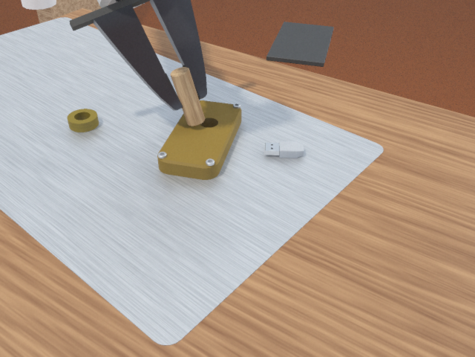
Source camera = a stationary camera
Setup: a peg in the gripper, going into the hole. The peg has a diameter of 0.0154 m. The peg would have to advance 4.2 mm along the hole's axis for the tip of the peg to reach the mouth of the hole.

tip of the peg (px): (196, 121)
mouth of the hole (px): (208, 122)
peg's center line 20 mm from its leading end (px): (189, 100)
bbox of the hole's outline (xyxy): [199, 117, 218, 127]
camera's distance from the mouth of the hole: 41.0 cm
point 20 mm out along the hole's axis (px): (208, 101)
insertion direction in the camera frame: [-0.01, 0.79, 0.62]
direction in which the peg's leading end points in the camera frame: [0.24, 0.78, 0.58]
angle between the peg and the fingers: 30.7°
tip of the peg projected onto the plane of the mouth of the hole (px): (196, 125)
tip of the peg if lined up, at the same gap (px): (208, 118)

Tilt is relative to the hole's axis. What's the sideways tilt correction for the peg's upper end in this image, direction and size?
Right, 14.3°

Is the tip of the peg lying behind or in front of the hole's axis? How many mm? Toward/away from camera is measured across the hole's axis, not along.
4.7 mm in front

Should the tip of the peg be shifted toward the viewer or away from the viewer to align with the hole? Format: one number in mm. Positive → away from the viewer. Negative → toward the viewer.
4.7

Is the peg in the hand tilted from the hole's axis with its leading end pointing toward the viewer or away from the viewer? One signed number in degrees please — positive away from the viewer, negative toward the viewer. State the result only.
-2.6

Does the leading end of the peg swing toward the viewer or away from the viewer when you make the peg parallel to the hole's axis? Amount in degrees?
2.6° away

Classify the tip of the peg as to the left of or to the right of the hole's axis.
left

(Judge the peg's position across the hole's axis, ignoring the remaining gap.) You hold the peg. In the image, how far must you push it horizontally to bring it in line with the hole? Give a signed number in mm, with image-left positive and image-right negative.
-10.5 mm
